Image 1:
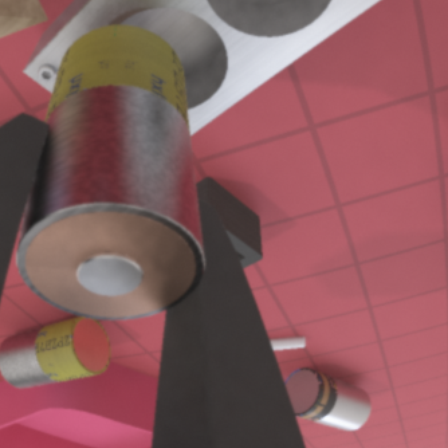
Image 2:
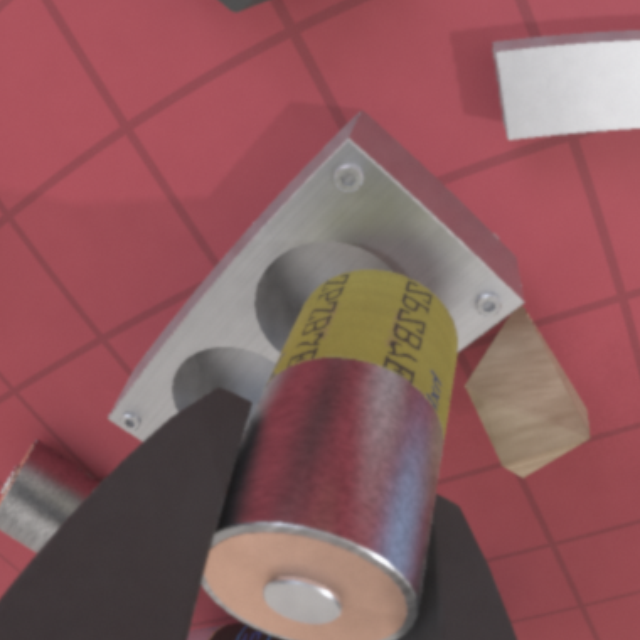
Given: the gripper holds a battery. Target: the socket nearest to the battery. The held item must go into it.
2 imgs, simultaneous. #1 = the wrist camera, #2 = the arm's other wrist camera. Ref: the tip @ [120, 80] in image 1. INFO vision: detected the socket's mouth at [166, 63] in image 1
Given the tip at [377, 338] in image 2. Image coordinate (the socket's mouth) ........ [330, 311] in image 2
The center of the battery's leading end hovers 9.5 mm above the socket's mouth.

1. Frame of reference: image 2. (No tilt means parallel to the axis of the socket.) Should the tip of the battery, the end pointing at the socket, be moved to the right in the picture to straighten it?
No
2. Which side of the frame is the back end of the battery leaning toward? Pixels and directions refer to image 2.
Left
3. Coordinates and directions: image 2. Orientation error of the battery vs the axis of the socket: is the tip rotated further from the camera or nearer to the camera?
nearer
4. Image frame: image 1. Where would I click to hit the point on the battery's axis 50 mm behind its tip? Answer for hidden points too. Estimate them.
[111, 224]
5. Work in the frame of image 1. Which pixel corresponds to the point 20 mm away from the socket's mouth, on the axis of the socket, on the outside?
[160, 107]
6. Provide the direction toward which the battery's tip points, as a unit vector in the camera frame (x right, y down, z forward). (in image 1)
[-0.10, -0.67, 0.74]
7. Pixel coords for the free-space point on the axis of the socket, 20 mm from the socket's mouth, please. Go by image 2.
[315, 366]
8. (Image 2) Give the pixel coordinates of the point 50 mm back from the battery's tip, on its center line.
[319, 535]
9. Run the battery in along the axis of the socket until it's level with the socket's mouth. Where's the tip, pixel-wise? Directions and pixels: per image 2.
[381, 313]
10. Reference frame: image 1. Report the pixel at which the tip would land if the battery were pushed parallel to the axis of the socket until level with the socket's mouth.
[125, 61]
